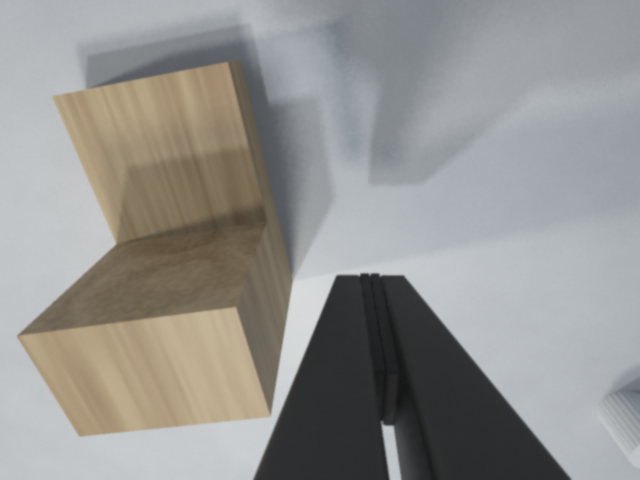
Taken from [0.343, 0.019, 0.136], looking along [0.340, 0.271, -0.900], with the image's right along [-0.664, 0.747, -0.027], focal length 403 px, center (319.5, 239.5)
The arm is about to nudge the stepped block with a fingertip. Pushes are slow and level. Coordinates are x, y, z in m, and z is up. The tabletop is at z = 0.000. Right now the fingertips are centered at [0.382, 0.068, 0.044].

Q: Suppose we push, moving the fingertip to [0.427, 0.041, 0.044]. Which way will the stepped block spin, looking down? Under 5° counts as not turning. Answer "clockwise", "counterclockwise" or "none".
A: clockwise

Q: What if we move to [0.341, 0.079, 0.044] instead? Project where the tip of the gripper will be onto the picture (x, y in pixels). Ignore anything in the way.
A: [517, 218]

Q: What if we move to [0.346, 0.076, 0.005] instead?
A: [451, 177]

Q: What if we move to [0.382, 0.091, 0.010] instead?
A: [405, 278]

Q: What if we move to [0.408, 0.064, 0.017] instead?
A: [302, 292]

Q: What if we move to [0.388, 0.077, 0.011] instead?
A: [366, 269]

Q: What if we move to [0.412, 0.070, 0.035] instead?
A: [303, 342]

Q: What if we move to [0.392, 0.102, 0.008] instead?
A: [405, 309]
